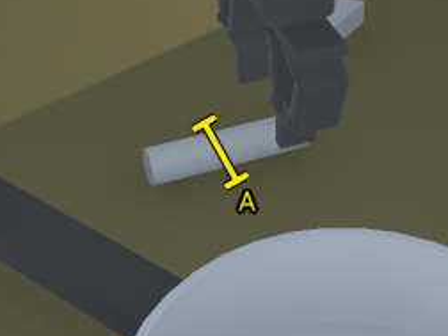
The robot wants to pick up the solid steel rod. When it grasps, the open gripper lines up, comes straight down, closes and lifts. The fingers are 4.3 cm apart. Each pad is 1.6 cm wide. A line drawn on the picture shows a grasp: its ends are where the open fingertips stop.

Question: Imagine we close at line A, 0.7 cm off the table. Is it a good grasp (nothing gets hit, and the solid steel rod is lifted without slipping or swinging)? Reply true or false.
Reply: true
